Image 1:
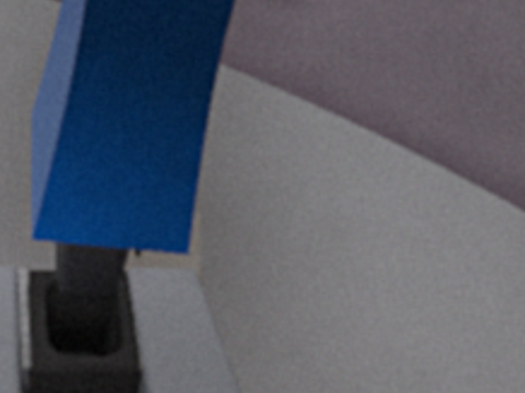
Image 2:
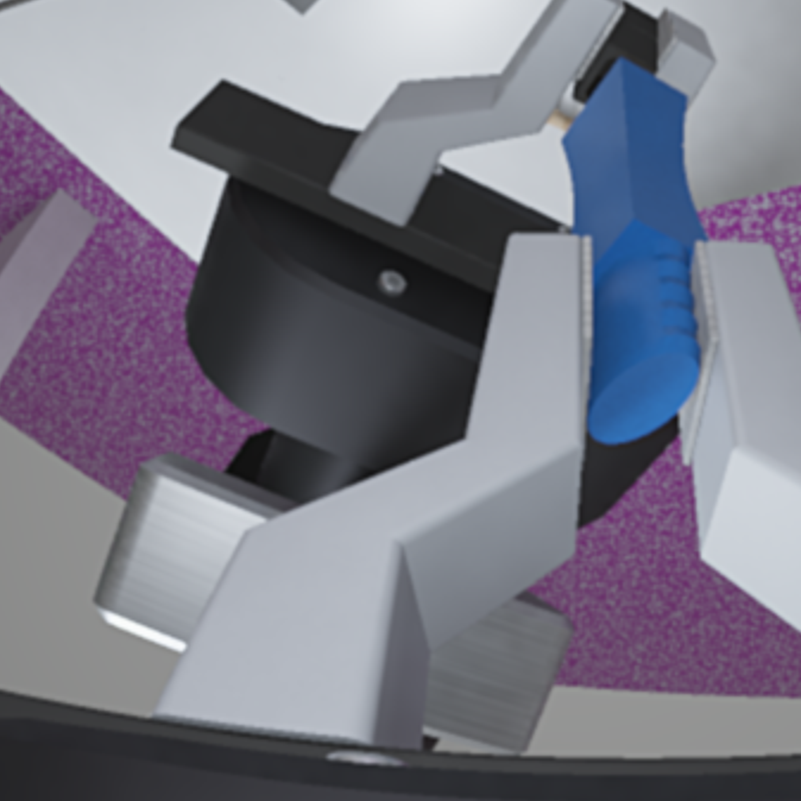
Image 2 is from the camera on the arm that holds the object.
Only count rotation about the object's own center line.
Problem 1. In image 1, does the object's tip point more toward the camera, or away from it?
Away

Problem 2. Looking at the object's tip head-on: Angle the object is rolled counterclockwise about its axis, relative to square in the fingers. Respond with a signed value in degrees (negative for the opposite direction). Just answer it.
30
